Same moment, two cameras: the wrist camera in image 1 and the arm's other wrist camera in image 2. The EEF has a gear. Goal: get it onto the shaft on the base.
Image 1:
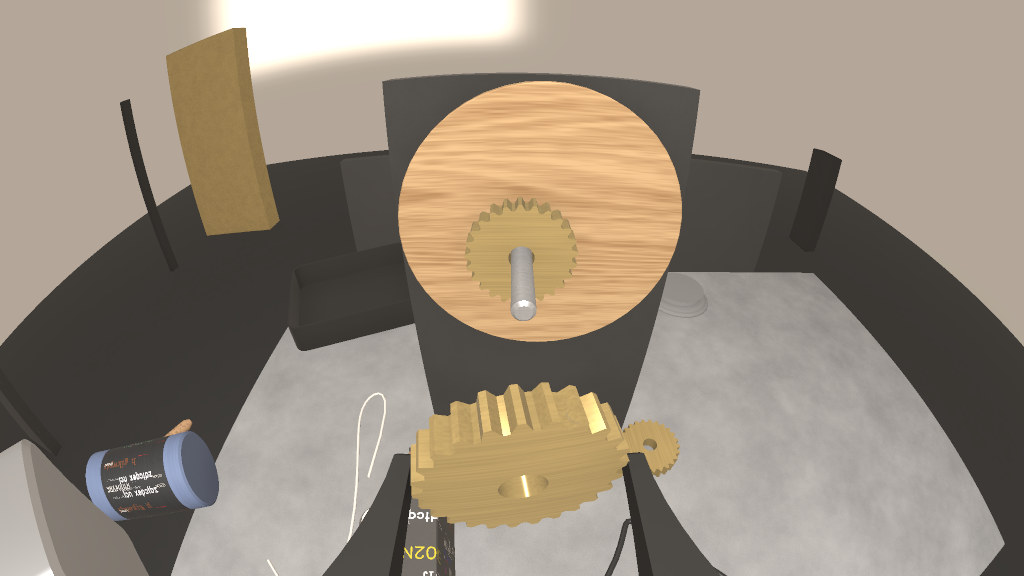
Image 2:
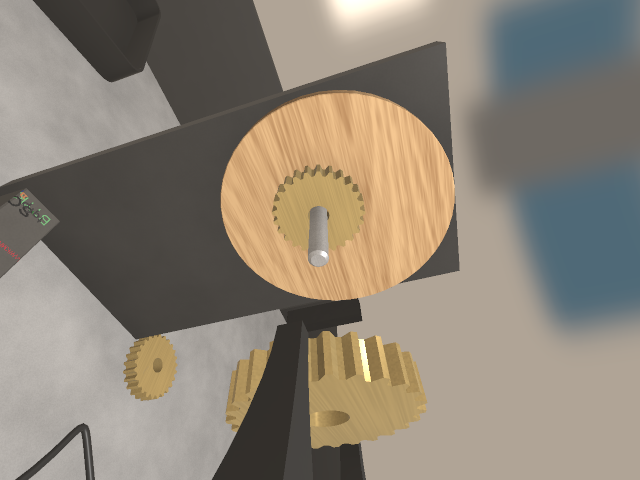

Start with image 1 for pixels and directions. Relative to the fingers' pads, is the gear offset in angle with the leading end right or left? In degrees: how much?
left, 9°
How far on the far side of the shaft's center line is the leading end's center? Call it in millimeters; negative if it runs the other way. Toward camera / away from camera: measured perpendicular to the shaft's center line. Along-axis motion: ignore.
-3.4
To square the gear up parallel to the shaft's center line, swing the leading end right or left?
right
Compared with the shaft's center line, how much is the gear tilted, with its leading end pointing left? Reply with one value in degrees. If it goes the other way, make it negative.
9
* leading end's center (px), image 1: (516, 452)
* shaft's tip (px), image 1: (523, 313)
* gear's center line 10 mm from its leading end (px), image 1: (523, 486)
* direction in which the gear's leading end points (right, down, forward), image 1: [-0.16, -0.55, 0.82]
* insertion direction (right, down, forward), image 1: [0.00, -0.56, 0.83]
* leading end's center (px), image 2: (324, 380)
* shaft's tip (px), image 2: (318, 260)
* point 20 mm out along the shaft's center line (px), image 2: (318, 290)
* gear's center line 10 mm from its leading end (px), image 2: (327, 417)
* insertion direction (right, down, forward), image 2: [0.00, -0.56, 0.83]
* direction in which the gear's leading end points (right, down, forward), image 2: [-0.05, -0.68, 0.74]
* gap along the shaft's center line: 62.3 mm
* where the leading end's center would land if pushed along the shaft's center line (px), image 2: (323, 253)
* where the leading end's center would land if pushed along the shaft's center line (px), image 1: (515, 306)
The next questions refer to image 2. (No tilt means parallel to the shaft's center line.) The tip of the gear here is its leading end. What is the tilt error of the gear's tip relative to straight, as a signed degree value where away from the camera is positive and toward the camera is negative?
-8°
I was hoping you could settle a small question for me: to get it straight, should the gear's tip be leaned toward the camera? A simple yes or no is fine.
No
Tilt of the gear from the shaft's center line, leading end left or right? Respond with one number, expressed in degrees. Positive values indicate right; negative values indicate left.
-3
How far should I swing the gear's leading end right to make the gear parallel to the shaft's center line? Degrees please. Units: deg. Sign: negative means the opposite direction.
3
